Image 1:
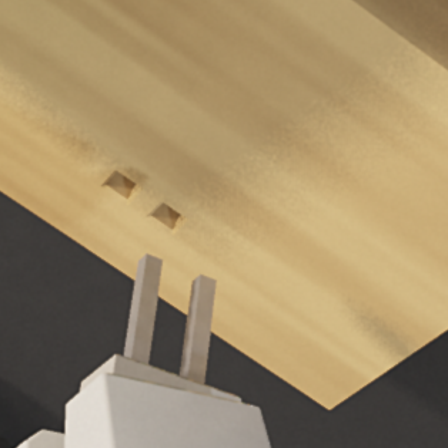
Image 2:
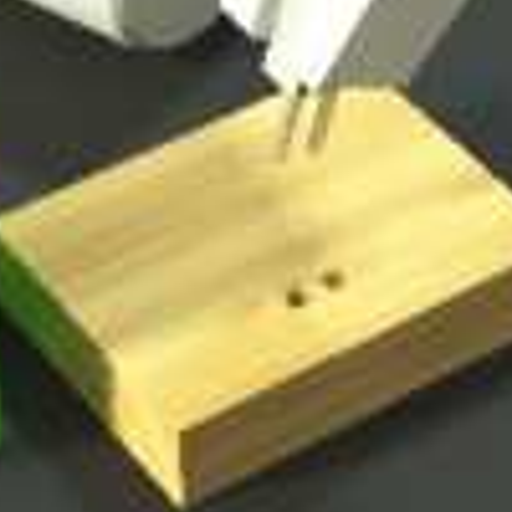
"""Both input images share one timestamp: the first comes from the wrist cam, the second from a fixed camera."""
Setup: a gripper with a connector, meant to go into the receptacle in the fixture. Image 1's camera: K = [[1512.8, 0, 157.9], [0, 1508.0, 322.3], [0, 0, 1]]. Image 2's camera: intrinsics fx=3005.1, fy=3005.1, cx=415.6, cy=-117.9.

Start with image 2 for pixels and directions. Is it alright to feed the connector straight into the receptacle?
No. Swing the connector's back end 15.3° left and 6.0° towards the camera, pivoting on its tip. Move the connector 2 mm right and 9 mm towards the camera. Then guide it straight in.
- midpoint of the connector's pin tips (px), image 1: (177, 270)
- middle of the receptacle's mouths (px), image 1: (144, 203)
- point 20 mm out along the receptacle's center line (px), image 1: (63, 364)
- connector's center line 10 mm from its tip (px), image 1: (163, 377)
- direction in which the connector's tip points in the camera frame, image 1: [0.12, -0.87, 0.48]
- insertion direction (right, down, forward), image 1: [0.33, -0.72, 0.60]
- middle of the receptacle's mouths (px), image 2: (316, 288)
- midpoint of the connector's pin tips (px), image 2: (294, 156)
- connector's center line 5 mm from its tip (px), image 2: (304, 121)
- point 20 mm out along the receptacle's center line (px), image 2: (312, 154)
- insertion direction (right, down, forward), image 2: [0.00, 0.82, 0.57]
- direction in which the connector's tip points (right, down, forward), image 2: [-0.26, 0.85, 0.45]
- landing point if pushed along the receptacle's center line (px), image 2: (296, 235)
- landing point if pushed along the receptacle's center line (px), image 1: (222, 174)
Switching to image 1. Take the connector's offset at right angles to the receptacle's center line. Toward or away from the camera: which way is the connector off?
Toward the camera
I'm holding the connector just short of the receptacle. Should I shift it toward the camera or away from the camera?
I should shift it away from the camera.
